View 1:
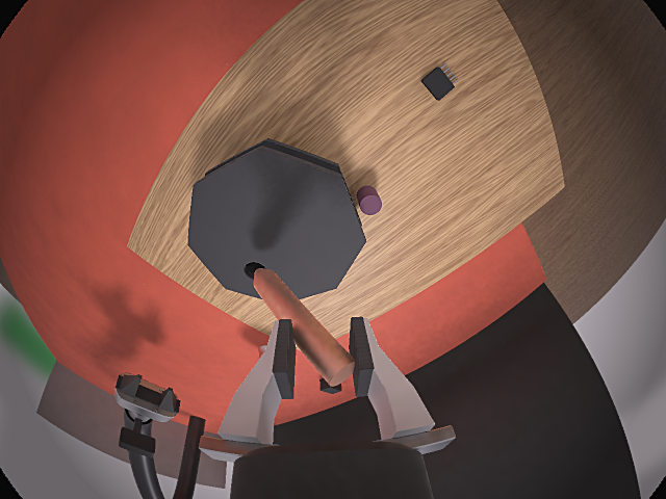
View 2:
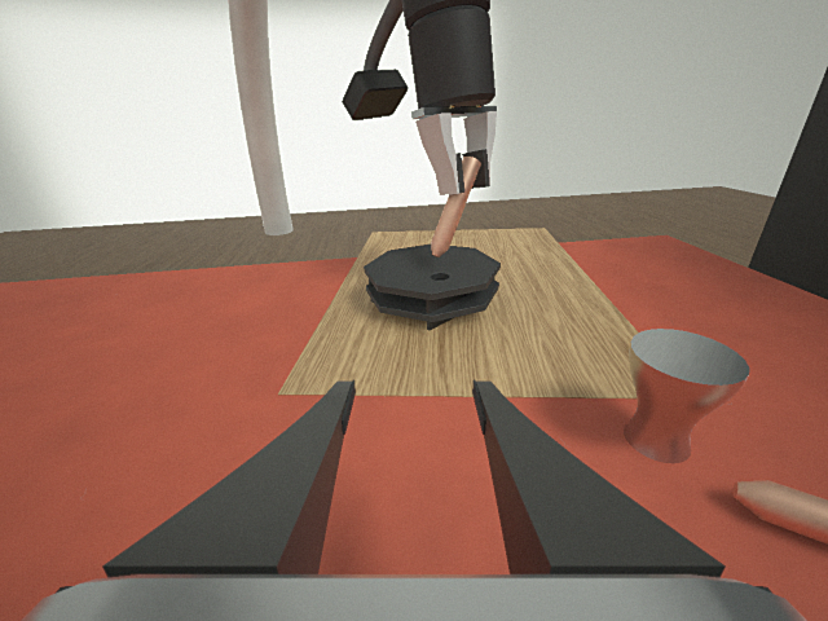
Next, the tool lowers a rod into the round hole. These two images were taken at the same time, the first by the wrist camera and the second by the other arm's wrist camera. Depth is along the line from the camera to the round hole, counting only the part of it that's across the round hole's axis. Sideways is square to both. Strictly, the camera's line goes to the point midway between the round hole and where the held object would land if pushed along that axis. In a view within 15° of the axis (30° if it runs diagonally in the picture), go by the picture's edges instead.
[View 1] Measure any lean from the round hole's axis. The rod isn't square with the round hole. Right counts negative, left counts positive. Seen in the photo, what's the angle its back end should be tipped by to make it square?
31°
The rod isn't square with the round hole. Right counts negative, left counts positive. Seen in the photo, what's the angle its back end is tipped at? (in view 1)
-31°
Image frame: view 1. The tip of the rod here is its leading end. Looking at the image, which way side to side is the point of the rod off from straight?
Left
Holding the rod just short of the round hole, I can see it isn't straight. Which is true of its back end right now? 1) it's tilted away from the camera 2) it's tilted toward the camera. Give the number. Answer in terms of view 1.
2
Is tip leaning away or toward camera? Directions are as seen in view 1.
away
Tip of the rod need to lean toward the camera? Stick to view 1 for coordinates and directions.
Yes
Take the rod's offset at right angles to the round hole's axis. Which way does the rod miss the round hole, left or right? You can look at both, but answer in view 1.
right
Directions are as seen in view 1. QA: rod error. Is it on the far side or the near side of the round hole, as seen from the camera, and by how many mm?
Near side, 13.6 mm
